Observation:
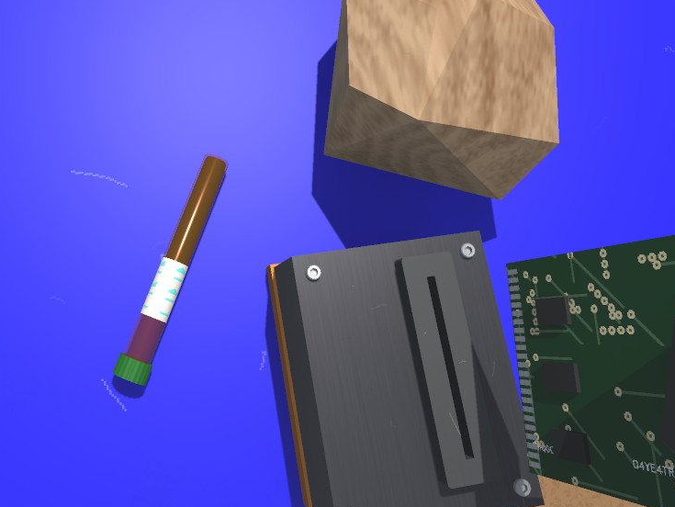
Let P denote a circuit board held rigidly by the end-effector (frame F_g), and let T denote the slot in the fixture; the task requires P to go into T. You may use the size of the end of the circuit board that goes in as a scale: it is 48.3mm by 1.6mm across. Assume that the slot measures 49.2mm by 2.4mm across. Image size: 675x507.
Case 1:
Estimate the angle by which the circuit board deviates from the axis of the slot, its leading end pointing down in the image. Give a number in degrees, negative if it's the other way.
2
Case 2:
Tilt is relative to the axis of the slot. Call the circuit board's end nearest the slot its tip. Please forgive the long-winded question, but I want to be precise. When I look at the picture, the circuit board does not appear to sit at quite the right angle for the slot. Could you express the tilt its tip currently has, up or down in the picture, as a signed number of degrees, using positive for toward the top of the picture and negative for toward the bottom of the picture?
-2°
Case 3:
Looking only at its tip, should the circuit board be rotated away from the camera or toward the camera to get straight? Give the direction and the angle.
Away from the camera, 9°
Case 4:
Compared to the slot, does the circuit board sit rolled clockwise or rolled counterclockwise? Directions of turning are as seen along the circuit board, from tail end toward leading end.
Clockwise
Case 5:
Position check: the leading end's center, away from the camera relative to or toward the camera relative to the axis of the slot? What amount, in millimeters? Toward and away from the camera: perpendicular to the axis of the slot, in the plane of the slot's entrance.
6.9 mm away
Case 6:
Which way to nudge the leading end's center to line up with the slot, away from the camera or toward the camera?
Toward
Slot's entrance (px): (449, 364)
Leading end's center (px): (519, 363)
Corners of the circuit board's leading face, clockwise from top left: (505, 265), (511, 265), (534, 469), (528, 469)
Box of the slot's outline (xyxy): [426, 275, 474, 459]
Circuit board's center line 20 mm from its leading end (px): (583, 367)
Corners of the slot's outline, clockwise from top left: (426, 276), (434, 275), (474, 458), (465, 459)
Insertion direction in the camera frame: [-0.08, 0.23, 0.97]
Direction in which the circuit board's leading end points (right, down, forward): [-0.24, 0.24, 0.94]
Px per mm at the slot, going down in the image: 3.7
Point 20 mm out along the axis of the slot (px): (484, 369)
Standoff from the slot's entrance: 23.8 mm
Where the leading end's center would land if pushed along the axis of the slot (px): (473, 358)
